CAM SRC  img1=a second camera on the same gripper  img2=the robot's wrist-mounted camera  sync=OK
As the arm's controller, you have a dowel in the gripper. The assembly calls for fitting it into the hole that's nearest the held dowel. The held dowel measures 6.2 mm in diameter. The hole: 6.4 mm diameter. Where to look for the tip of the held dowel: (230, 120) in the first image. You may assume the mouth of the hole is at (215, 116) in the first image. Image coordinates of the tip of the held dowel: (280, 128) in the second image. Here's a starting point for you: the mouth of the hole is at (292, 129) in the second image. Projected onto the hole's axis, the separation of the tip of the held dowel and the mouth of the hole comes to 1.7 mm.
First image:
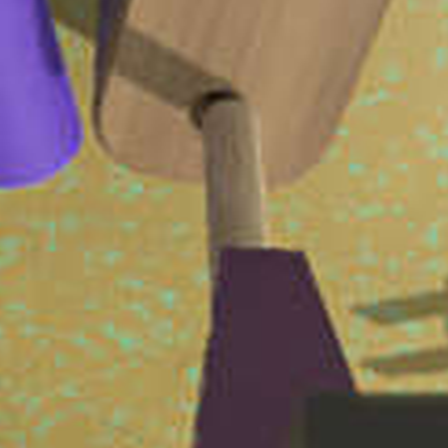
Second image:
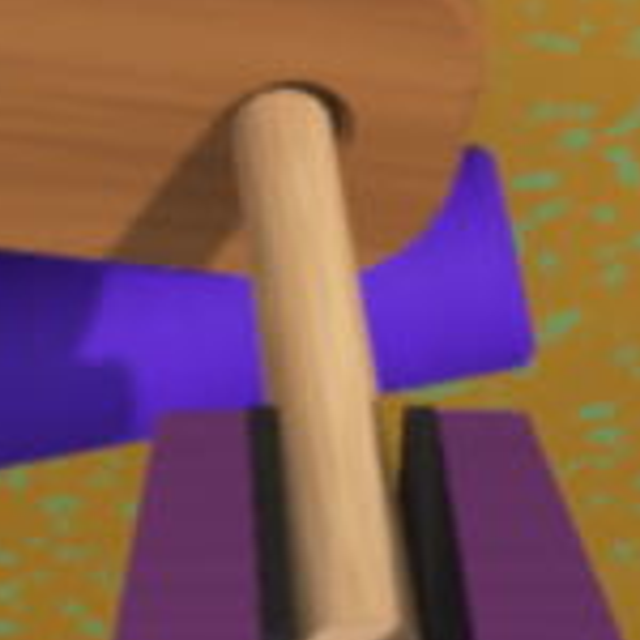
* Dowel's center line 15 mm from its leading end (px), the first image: (236, 216)
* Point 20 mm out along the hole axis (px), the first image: (223, 240)
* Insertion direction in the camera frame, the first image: [0.00, -0.57, 0.82]
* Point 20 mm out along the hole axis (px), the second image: (313, 355)
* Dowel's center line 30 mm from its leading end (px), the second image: (336, 494)
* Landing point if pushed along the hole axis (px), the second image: (279, 111)
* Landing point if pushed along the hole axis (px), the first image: (229, 111)

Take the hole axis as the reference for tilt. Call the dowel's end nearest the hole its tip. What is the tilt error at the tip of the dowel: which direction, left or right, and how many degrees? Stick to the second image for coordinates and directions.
Left, 2.4°

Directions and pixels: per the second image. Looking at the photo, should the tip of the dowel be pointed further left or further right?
It should be pointed further right.

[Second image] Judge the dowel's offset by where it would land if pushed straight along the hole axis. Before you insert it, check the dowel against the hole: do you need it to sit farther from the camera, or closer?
Farther

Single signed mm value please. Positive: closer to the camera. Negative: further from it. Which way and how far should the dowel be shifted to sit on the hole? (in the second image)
-1.5

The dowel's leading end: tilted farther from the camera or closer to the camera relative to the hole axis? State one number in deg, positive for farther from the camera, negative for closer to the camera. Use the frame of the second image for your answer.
-0.4

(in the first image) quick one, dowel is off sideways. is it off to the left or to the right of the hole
to the right

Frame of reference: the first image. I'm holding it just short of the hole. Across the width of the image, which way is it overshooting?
To the right.
